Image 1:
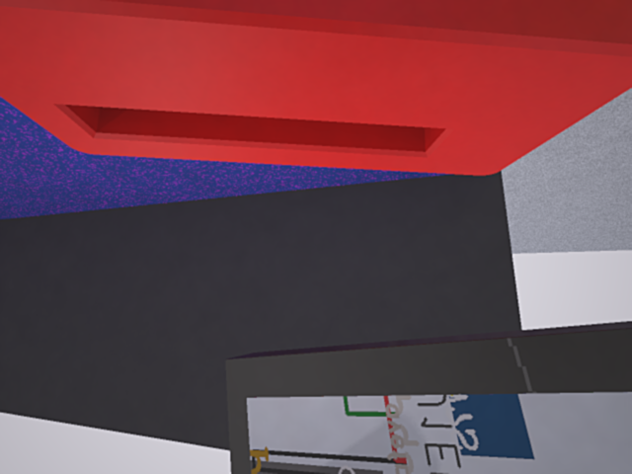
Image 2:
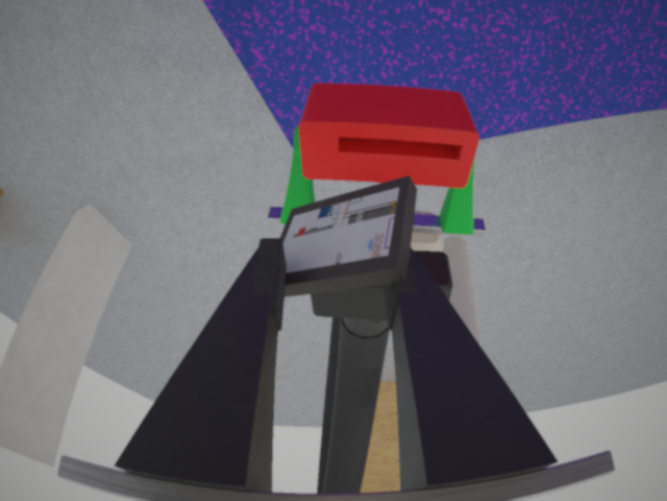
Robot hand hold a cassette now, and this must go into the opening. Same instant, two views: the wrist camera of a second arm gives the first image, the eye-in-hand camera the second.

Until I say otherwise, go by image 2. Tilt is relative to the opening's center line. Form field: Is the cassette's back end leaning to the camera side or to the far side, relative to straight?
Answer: The back end leans 3° to the far side.

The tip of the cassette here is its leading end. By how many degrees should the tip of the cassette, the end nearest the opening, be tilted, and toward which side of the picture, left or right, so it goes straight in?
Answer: 8° to the left

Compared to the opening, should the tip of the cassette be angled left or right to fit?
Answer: Left.

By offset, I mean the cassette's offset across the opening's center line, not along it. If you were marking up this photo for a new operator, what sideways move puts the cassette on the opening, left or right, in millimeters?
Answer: Right, 19.3 mm

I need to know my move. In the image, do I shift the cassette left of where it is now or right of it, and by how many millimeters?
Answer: Right of it, 19.3 mm

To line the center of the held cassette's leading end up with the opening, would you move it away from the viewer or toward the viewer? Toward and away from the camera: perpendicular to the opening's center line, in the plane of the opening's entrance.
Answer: Toward

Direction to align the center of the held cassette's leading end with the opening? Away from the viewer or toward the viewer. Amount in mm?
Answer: Toward, 3.2 mm

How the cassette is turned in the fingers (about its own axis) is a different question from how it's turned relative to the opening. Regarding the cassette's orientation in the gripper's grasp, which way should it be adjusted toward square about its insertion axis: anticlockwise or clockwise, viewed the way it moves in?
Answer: Clockwise

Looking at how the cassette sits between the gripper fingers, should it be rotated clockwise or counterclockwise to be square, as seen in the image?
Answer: Clockwise

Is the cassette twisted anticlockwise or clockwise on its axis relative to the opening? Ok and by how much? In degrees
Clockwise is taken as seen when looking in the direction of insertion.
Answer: Anticlockwise, 31 deg

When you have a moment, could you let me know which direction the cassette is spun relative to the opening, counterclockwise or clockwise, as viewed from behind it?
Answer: Counterclockwise
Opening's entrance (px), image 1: (264, 134)
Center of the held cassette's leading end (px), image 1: (411, 341)
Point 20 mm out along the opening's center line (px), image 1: (255, 272)
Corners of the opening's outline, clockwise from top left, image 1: (61, 107), (447, 131), (425, 155), (95, 136)
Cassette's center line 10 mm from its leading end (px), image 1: (429, 437)
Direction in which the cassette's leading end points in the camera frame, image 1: [-0.12, -0.96, 0.25]
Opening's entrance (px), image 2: (400, 148)
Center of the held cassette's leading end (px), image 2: (349, 199)
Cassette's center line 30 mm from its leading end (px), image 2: (330, 265)
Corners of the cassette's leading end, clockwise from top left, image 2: (291, 208), (409, 175), (417, 189), (300, 219)
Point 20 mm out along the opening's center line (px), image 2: (402, 179)
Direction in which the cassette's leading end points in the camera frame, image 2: [0.22, -0.78, 0.58]
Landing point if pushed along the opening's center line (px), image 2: (353, 154)
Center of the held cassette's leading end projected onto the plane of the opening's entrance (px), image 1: (403, 125)
